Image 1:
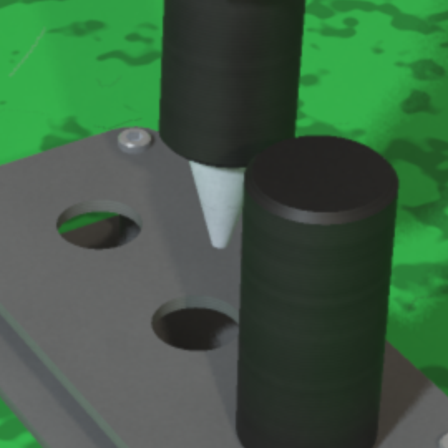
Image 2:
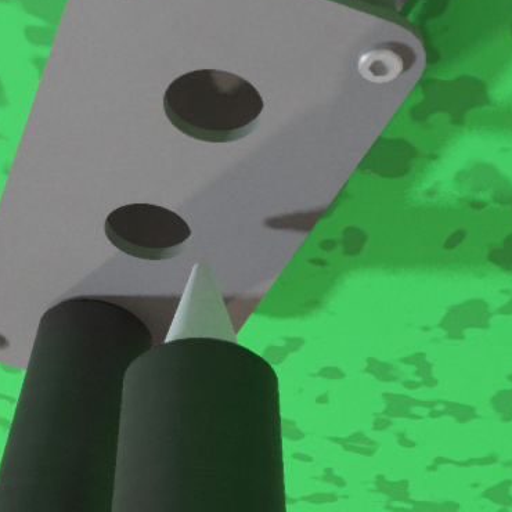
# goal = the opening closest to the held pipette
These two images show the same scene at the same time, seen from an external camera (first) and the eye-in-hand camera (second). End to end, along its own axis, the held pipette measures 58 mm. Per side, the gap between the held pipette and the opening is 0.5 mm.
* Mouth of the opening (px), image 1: (196, 322)
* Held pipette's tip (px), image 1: (220, 243)
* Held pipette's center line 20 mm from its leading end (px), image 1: (227, 115)
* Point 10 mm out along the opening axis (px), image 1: (197, 264)
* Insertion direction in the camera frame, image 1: [0.00, 0.76, 0.65]
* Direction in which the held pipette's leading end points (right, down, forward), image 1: [-0.03, 0.82, 0.57]
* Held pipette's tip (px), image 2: (202, 267)
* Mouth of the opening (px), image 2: (147, 232)
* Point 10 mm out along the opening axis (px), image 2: (136, 291)
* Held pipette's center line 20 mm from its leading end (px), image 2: (200, 405)
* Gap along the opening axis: 7.4 mm
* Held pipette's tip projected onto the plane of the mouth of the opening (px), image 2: (208, 224)
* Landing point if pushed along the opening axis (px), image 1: (219, 285)
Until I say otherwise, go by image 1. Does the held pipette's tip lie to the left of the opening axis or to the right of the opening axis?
Right
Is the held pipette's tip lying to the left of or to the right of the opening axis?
Right
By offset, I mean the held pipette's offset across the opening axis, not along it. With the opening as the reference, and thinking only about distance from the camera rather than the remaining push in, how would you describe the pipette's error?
Further from the camera than the target
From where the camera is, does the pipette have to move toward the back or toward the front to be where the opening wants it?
front
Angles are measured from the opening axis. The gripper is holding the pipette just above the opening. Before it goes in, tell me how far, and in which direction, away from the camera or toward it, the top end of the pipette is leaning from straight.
6 degrees, away from the camera
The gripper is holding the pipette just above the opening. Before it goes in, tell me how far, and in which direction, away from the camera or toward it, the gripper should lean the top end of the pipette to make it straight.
6 degrees, toward the camera
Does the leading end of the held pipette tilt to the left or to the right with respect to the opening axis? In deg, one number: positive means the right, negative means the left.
-2
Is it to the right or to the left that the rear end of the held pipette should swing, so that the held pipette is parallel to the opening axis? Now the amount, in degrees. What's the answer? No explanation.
2° left
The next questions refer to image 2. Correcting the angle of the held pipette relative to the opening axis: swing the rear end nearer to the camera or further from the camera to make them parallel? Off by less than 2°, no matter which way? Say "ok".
Further
